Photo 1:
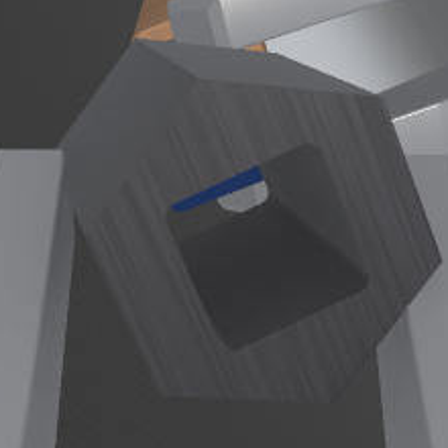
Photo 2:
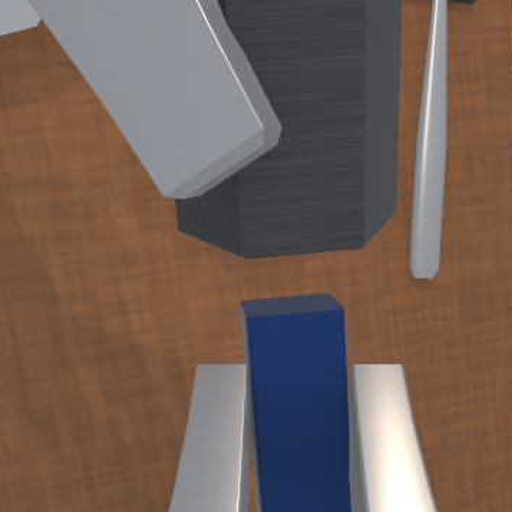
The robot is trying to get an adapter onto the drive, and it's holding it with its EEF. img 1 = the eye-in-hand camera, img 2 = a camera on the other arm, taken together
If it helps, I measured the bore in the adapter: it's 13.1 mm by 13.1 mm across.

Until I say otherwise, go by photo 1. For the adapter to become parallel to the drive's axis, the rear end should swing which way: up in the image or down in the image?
down

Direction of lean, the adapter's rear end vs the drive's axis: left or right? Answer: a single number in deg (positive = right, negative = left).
12

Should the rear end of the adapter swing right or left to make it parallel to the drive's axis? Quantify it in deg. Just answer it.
12° left

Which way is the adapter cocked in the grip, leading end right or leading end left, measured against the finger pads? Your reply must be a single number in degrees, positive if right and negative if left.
-12

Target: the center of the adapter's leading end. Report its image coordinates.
x=190, y=168

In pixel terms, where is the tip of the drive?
x=206, y=143

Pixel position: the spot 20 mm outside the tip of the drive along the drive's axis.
x=207, y=197

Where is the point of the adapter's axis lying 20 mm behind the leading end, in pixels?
x=235, y=214

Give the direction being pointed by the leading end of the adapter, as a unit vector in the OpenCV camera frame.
[-0.19, -0.28, 0.94]

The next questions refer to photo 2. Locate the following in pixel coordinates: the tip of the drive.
x=290, y=304

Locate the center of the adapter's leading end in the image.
x=288, y=223

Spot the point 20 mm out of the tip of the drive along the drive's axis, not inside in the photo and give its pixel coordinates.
x=280, y=146

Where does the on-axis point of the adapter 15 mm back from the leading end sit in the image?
x=284, y=102

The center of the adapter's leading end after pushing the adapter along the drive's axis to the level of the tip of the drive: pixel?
x=293, y=302

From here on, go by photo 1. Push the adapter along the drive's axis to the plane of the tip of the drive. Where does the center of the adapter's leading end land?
x=191, y=142
